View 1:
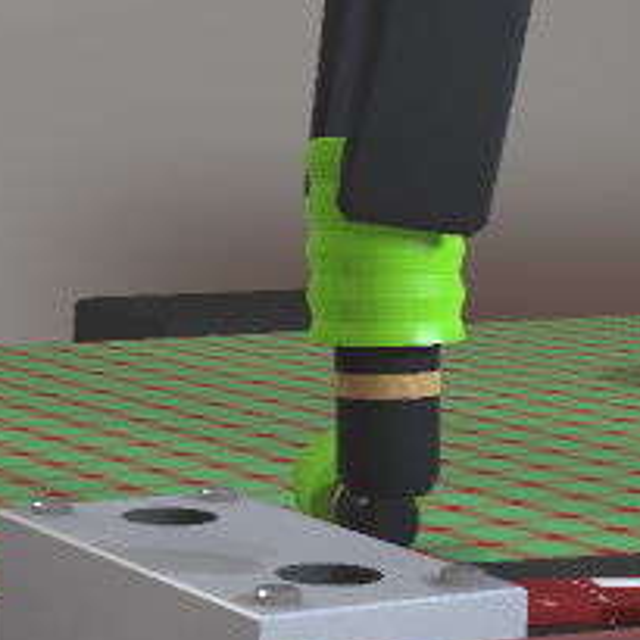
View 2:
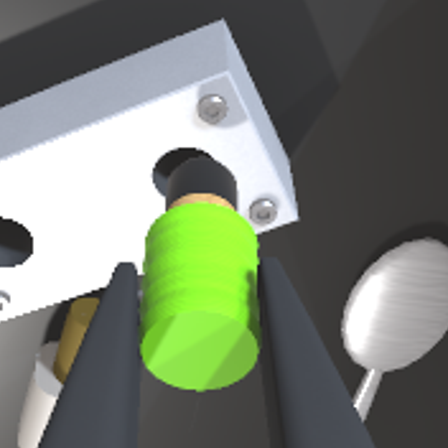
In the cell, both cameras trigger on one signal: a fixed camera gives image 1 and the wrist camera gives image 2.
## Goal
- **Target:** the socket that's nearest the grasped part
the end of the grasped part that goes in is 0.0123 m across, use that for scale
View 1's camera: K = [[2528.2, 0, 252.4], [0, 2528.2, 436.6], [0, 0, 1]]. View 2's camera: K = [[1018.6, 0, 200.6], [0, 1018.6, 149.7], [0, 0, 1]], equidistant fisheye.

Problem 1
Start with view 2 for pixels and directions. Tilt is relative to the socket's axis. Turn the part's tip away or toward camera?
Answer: away
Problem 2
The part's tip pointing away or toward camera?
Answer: toward
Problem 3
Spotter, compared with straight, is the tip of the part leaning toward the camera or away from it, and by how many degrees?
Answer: Toward the camera, 2.2°
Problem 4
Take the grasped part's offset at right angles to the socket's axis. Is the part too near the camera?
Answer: Yes
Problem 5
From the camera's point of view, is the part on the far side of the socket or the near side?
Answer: The near side
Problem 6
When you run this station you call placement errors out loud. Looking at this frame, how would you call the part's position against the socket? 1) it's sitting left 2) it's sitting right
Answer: 2
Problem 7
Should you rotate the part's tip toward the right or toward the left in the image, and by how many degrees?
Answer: Toward the left, 2.0°
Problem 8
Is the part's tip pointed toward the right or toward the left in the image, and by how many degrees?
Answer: Toward the right, 2.0°
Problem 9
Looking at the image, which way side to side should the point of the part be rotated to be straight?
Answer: Left
